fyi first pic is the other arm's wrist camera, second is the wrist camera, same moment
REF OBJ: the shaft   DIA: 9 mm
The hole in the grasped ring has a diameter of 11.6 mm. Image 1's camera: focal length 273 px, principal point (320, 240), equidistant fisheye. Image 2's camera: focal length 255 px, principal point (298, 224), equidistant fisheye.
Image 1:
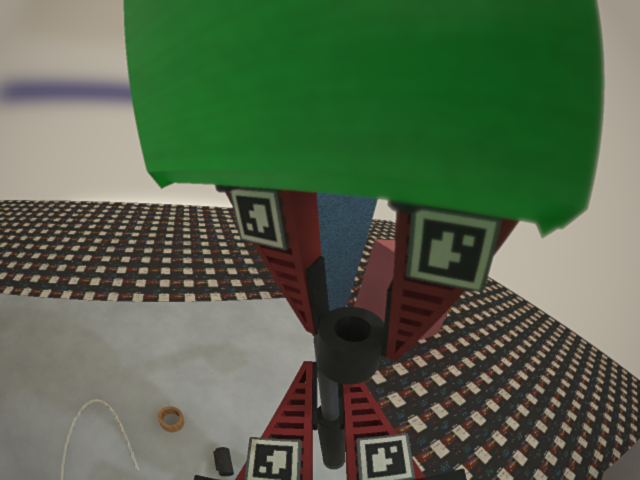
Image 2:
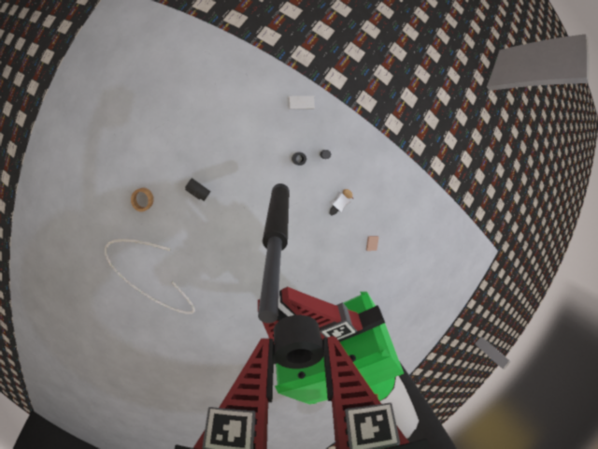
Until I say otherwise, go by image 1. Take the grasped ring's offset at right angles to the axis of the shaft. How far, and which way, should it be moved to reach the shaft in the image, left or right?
8 mm left
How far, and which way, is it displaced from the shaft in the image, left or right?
8 mm right
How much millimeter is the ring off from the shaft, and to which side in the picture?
8 mm to the right
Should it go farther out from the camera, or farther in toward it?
Farther out from the camera, 12 mm.
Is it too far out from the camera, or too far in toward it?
Too far in toward the camera, 12 mm.
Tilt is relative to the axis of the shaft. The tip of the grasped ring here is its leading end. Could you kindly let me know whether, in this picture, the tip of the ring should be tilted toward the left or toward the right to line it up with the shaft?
The tip should be tilted toward the right.
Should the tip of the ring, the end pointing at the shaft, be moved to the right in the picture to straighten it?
Yes
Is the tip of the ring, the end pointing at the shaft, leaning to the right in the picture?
No
